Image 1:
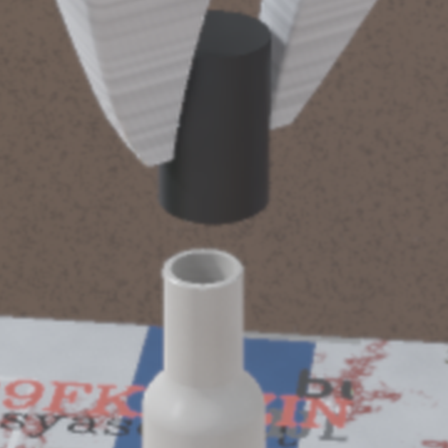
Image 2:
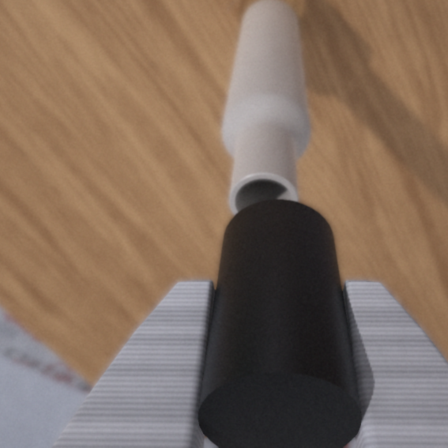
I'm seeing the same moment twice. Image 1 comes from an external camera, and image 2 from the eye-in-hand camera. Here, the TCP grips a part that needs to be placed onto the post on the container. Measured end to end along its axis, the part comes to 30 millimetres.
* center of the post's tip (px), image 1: (203, 268)
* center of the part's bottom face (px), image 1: (213, 198)
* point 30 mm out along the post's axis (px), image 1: (202, 106)
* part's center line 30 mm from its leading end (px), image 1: (213, 33)
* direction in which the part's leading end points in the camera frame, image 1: [-0.03, 0.89, 0.46]
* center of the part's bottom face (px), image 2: (278, 242)
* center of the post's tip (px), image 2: (263, 202)
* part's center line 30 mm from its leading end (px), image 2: (279, 421)
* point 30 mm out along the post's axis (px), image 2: (258, 337)
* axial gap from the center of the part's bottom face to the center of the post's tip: 12.0 mm
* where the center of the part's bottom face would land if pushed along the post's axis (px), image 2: (278, 199)
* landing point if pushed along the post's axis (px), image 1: (214, 261)

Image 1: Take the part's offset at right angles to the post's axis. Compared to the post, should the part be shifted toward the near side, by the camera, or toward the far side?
Toward the near side, 2.1 mm.

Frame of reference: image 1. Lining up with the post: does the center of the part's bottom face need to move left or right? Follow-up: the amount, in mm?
left, 1.8 mm

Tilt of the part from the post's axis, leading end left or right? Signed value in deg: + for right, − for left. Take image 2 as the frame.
0
